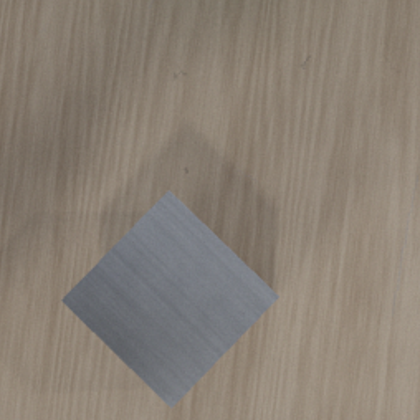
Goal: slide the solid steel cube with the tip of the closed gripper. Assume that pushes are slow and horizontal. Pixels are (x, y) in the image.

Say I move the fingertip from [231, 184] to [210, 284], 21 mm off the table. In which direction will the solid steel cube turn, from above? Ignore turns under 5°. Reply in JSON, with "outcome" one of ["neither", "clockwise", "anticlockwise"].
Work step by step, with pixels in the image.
In the image, it goes mostly down.
The center of mass is at [180, 298].
The push's line passes right of the center of mass.
Pushing down, right of the center of mass, turns it clockwise.
Answer: {"outcome": "clockwise"}
